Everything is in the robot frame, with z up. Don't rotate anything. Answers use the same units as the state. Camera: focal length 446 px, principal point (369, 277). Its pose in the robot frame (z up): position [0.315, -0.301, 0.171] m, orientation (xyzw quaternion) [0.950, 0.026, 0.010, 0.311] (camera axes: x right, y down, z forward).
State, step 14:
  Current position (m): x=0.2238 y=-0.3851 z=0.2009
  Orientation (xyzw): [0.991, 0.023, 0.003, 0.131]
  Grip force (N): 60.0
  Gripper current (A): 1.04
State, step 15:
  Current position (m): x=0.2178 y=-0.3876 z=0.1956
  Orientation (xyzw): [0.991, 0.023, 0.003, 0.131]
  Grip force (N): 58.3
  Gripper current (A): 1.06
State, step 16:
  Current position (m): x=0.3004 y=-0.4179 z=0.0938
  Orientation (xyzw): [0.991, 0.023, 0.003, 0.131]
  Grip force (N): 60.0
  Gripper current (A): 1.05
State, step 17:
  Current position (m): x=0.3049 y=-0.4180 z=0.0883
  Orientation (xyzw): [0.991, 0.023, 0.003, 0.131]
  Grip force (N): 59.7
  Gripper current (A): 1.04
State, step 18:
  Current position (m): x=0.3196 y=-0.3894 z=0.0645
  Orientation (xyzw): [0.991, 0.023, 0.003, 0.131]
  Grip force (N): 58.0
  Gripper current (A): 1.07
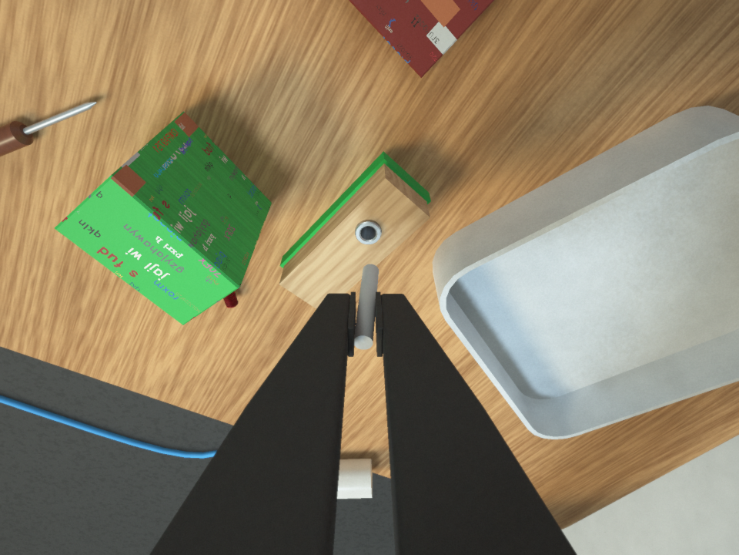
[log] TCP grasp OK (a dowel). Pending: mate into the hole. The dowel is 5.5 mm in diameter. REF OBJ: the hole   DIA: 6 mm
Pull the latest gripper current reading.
1.07 A

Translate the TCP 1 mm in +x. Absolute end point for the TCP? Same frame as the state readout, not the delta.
x=0.3206 y=-0.3894 z=0.0645
